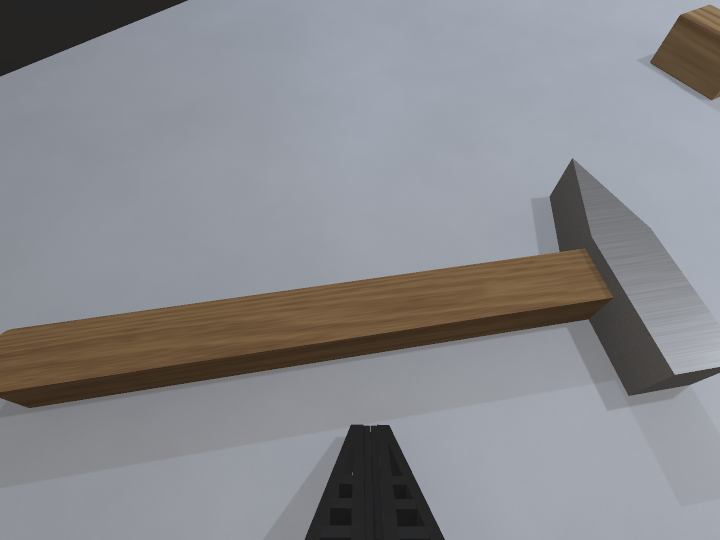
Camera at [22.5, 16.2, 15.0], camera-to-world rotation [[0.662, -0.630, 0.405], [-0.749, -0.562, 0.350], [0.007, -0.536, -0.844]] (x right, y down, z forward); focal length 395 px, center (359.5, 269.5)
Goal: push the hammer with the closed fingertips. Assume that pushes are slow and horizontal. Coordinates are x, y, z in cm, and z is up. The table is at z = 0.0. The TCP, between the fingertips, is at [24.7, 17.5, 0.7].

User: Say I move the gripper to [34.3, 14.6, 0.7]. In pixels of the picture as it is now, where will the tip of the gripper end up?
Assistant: [576, 298]

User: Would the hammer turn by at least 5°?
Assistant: Yes

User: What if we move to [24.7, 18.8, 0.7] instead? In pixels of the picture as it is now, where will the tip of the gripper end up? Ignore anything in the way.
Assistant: [341, 408]
